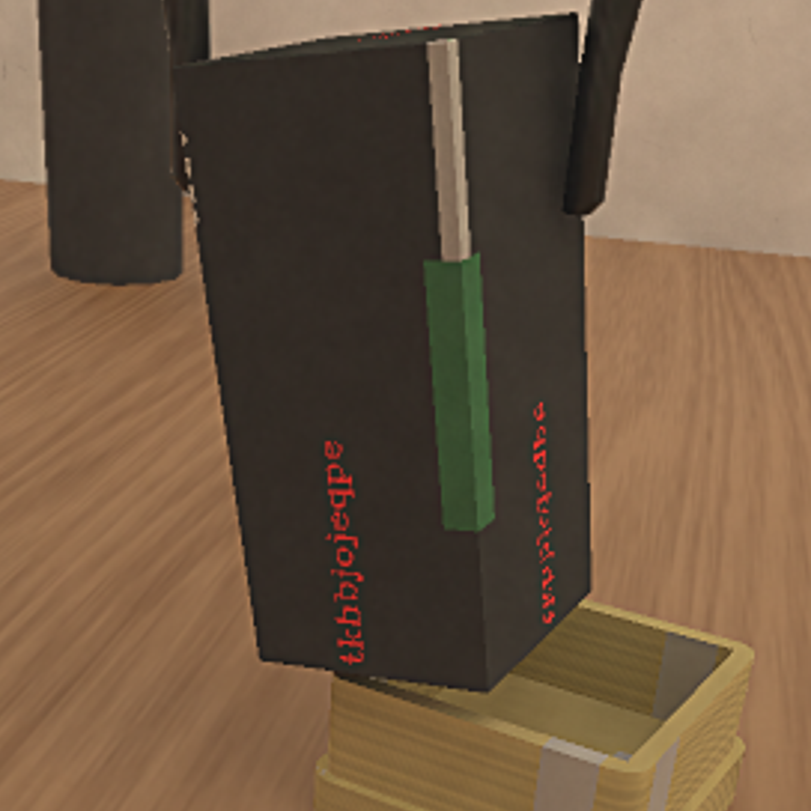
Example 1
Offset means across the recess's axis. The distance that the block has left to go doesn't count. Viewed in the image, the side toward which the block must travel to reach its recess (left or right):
Right
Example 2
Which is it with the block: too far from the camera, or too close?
Too close to the camera, 4.7 mm.
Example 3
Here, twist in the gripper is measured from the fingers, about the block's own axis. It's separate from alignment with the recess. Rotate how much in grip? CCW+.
+28°
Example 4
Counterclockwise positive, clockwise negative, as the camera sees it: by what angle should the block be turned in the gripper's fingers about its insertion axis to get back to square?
28°
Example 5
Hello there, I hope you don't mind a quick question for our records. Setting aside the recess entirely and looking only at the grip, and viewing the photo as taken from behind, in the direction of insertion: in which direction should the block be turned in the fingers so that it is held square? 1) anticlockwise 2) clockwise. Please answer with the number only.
1
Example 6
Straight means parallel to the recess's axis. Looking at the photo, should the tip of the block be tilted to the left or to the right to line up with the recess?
To the left.
